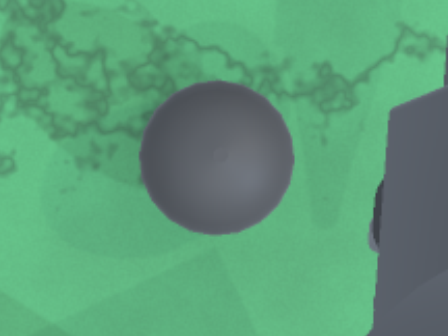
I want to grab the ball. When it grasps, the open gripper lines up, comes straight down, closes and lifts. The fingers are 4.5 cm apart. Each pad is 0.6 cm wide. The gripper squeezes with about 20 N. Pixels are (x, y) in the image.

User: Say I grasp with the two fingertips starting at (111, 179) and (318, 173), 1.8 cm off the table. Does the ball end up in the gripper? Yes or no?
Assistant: Yes
